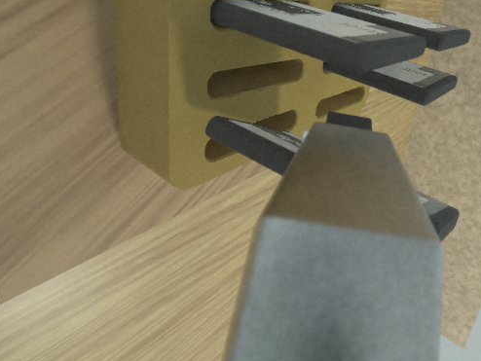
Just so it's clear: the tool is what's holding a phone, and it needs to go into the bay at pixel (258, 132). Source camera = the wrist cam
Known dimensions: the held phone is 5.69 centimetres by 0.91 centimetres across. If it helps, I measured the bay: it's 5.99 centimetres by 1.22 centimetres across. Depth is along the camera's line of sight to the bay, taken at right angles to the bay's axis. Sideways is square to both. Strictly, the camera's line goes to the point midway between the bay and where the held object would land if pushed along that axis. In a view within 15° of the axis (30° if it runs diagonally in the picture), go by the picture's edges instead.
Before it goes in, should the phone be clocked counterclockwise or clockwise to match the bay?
counterclockwise

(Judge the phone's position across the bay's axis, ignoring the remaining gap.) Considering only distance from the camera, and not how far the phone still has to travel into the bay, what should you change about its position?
Move it farther from the camera

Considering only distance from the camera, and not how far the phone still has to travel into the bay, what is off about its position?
It is too close to the camera

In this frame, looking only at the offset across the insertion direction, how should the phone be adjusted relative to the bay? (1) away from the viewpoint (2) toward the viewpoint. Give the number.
1

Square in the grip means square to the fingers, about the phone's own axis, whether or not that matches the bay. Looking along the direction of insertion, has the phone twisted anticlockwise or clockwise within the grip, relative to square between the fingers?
clockwise
